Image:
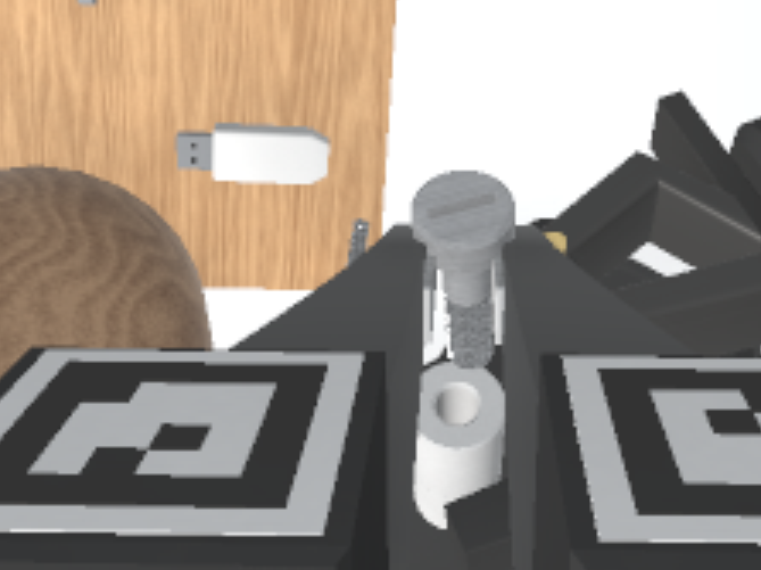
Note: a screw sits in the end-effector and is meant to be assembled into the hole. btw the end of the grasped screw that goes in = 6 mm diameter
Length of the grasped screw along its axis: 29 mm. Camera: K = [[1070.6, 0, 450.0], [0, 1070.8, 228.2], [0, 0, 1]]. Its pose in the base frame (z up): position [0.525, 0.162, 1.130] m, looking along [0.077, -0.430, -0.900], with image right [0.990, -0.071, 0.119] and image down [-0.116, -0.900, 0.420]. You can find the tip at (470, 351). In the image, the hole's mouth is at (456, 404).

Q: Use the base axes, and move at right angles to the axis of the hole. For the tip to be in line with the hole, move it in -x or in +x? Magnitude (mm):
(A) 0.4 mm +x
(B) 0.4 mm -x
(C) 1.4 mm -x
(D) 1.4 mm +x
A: C

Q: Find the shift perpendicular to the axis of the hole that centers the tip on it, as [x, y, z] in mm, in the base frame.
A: [-1.4, 1.4, -2.4]

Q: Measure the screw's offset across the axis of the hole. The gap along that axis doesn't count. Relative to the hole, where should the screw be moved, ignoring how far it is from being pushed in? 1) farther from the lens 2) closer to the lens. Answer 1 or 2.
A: 1

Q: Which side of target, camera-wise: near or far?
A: Near.

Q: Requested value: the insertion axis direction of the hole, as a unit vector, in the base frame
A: [0.00, -0.87, -0.49]

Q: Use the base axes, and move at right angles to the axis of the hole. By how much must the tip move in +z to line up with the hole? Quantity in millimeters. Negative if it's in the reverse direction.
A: -2.4

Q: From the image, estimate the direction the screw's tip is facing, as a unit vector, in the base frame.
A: [0.03, -0.90, -0.44]

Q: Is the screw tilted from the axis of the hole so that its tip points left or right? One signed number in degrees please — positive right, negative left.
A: +2.3

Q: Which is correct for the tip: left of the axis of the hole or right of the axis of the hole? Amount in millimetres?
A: right, 1.8 mm

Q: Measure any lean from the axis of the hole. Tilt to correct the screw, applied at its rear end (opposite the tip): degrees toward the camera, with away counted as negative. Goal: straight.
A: 3.3°
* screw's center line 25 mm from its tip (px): (464, 231)
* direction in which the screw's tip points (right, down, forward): [0.04, 0.62, 0.78]
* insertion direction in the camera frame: [0.00, 0.58, 0.82]
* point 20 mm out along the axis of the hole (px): (456, 336)
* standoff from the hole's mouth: 20.6 mm
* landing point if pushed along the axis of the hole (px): (468, 420)
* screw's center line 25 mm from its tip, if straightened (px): (473, 241)
